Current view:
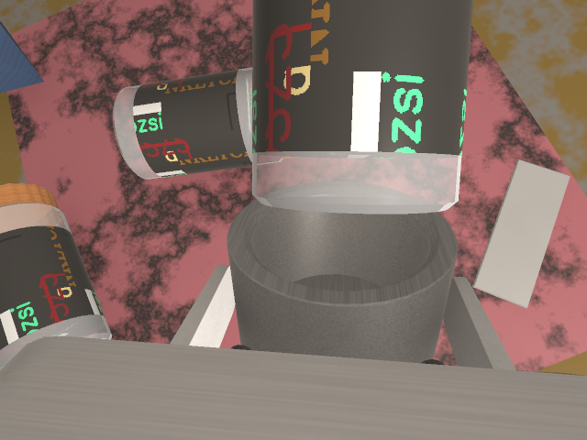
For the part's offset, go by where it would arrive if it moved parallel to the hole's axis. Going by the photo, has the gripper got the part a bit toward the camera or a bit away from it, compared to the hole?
A bit toward the camera, 9.8 mm.

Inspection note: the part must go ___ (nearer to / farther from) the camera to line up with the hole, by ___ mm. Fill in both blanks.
Farther from, 9.8 mm

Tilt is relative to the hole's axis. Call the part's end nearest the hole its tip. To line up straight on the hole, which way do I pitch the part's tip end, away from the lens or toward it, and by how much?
Away from the lens, 23°

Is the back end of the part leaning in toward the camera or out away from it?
away

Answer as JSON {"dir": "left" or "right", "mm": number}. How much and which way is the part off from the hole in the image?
{"dir": "right", "mm": 3.0}
